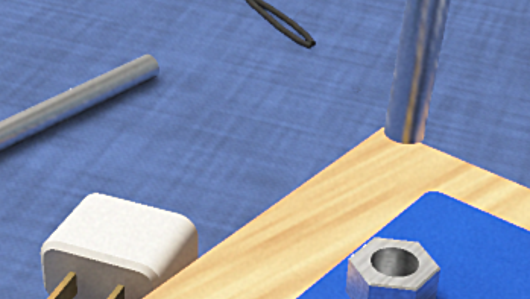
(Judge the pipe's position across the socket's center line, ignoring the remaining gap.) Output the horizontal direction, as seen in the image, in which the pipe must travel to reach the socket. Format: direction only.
right
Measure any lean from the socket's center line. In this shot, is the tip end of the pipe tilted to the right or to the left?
It's tilted to the left.
